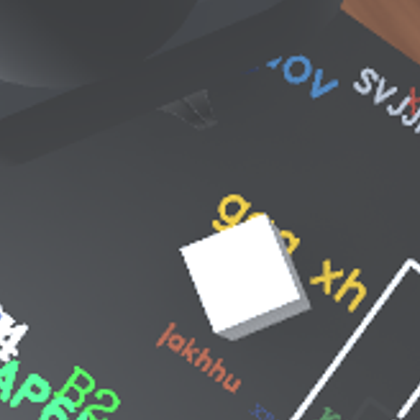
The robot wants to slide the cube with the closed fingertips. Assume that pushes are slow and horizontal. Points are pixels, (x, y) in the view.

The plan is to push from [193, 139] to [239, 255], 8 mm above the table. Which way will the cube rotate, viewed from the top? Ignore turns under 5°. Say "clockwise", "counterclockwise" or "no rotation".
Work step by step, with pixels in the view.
In the view, it goes mostly down.
The center of mass is at [248, 279].
The push's line passes through the center of mass.
Pushing down, through the center of mass, slides it with almost no turn.
Answer: no rotation
